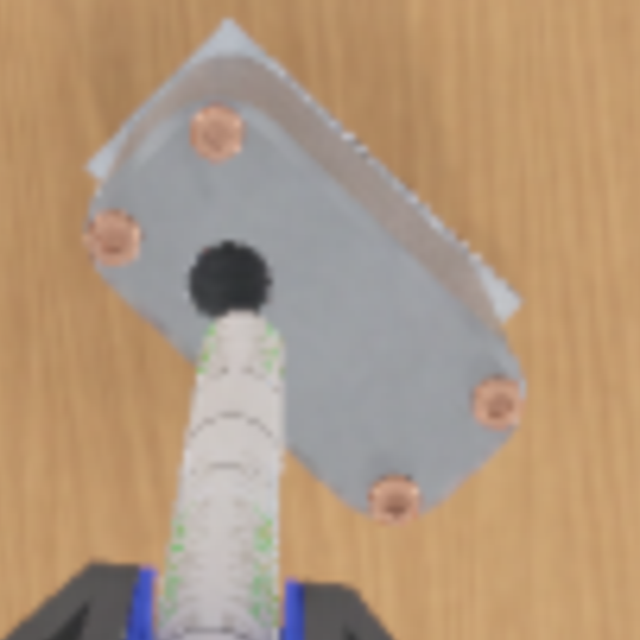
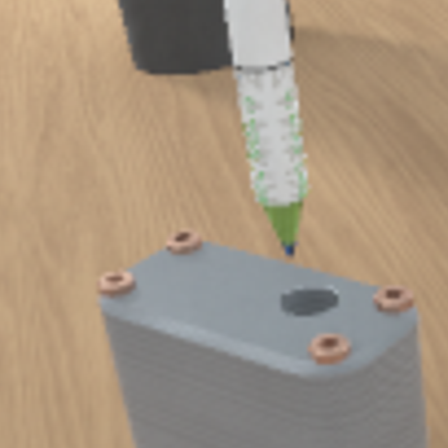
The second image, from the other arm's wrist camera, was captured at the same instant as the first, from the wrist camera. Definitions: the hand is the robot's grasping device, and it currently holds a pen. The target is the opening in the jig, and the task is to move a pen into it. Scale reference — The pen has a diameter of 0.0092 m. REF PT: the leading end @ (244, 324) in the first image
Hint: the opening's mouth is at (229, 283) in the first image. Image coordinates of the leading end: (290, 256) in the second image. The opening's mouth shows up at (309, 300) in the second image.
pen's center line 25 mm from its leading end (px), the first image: (238, 386)
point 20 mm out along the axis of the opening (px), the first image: (223, 326)
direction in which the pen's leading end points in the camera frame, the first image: [0.04, -0.19, 0.98]
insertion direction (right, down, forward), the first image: [0.04, -0.19, 0.98]
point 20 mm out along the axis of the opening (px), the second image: (294, 193)
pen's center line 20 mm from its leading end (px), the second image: (274, 146)
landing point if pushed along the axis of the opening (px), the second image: (295, 293)
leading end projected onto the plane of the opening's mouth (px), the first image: (245, 309)

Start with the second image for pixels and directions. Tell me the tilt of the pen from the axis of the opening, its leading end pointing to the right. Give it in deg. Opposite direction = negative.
0

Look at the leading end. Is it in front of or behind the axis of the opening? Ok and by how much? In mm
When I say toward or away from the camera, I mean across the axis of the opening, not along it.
3.2 mm behind

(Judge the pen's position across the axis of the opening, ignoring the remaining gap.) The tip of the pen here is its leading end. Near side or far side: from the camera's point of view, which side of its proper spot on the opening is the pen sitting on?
Far side

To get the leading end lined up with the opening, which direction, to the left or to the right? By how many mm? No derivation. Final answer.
2.2 mm right

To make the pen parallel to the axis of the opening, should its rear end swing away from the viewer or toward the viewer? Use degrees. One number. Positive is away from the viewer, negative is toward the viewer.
0
